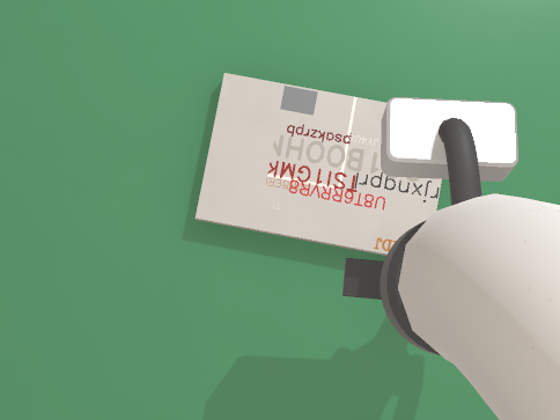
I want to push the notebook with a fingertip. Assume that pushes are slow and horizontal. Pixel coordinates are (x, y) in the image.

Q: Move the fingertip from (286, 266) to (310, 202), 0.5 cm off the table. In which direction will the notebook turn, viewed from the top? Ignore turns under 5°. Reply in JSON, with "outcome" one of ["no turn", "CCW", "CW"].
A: {"outcome": "no turn"}
